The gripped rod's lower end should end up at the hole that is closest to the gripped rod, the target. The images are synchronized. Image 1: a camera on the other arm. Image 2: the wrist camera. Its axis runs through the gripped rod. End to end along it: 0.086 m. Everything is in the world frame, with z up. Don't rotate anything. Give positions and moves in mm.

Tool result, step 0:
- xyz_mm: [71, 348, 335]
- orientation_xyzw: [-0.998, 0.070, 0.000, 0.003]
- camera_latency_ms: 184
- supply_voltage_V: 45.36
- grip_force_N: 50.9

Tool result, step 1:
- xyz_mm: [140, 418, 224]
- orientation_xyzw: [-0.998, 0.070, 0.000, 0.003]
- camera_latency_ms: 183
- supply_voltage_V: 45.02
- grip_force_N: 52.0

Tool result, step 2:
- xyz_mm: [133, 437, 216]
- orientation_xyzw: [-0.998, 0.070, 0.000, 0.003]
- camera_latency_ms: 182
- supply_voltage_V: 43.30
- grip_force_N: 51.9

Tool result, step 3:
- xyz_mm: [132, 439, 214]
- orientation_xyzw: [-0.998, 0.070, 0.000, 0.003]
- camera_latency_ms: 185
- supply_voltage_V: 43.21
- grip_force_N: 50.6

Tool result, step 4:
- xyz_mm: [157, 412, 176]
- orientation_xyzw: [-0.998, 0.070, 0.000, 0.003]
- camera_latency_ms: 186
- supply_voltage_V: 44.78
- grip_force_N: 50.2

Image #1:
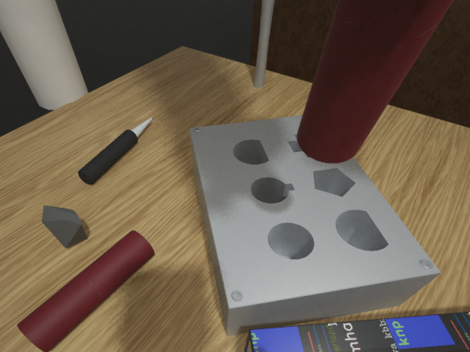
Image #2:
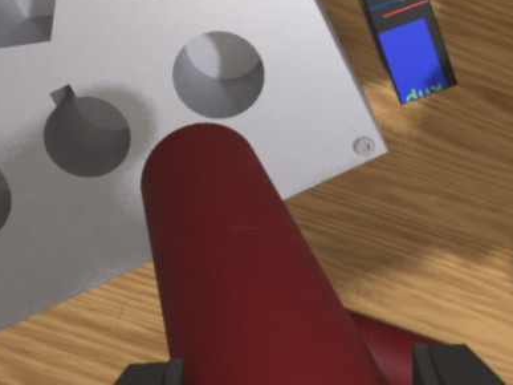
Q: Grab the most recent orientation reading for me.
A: [-0.998, 0.070, 0.000, 0.003]
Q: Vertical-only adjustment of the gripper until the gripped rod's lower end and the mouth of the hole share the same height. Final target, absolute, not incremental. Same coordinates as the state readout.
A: [157, 412, 109]
